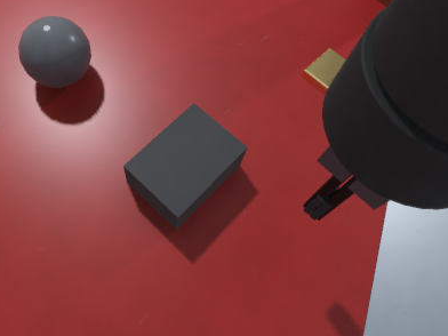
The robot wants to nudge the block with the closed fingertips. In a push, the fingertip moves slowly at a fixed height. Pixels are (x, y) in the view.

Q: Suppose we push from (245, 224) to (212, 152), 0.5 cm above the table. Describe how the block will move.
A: It slides, and turns counterclockwise by about 35° (seen from above).

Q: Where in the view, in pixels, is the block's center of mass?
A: (185, 165)

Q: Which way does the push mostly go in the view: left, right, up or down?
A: up
